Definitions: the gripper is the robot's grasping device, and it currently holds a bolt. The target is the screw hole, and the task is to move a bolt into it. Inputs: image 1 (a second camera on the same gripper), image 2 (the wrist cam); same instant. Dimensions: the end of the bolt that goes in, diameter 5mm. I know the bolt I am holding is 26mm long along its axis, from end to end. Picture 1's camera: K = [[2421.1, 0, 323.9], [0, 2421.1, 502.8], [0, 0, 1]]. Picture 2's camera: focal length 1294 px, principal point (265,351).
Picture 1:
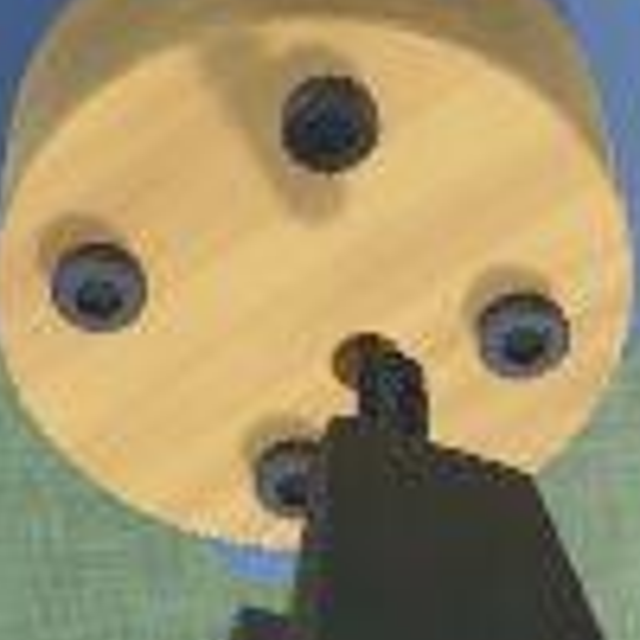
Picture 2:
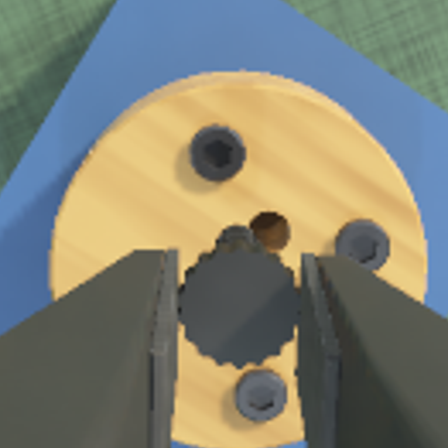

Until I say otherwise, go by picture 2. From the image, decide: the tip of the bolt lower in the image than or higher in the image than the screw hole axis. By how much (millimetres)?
0.2 mm higher
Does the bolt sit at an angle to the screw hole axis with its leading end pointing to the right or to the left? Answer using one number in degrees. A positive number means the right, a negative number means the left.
1
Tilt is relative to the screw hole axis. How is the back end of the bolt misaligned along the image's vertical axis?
Tilted down
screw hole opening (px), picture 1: (366,362)
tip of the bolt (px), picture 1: (391,380)
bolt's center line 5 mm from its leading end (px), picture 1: (393,422)
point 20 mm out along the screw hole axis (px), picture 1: (377,537)
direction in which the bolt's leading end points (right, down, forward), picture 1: [0.00, -0.61, 0.79]
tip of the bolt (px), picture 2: (236,244)
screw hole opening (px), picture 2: (268,233)
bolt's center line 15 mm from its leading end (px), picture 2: (238,279)
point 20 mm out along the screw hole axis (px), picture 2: (277,271)
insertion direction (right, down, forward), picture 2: [-0.05, -0.29, 0.96]
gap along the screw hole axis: 7.4 mm
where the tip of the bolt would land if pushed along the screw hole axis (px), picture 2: (235,231)
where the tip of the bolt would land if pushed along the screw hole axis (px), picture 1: (386,319)
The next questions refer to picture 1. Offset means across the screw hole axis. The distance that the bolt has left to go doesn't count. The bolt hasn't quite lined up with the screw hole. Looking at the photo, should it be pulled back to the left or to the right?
It should be pulled back to the left.
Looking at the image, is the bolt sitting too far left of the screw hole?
No
